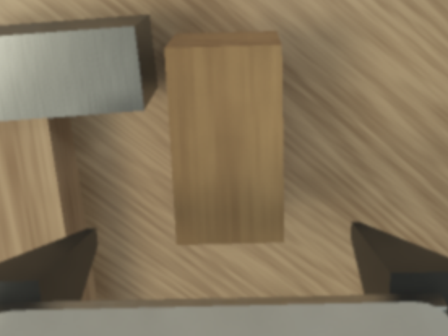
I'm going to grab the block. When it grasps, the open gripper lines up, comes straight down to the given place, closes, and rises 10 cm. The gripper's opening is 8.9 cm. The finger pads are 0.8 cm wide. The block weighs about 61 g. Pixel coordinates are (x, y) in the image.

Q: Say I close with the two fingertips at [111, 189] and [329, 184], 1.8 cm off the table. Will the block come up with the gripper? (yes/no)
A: yes
